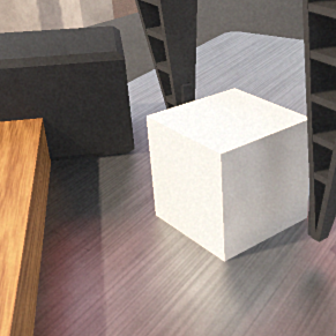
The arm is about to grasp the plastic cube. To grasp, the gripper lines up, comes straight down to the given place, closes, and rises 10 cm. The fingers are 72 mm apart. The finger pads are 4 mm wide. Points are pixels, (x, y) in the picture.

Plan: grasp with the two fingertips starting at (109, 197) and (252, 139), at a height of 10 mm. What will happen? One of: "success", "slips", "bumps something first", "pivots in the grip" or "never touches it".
never touches it
